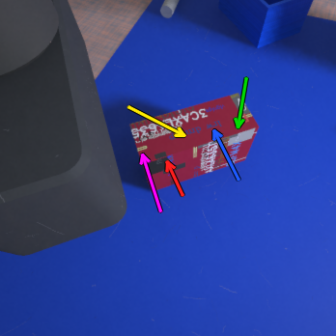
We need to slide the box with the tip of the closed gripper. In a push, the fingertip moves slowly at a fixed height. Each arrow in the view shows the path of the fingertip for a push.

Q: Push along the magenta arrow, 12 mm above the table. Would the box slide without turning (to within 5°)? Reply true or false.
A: false
